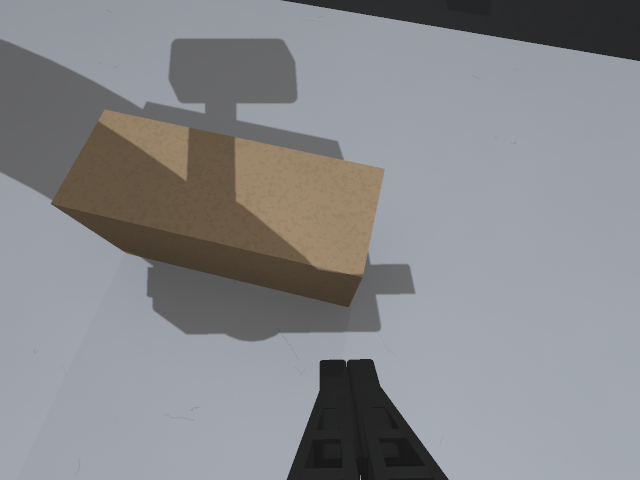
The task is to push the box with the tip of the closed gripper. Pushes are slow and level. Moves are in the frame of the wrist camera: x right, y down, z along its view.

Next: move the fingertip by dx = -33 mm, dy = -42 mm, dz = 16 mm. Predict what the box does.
It slides, and turns counterclockwise by about 15° (seen from above).

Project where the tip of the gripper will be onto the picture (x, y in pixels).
[253, 241]

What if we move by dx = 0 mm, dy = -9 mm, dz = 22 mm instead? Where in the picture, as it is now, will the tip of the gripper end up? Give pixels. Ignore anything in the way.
[342, 325]
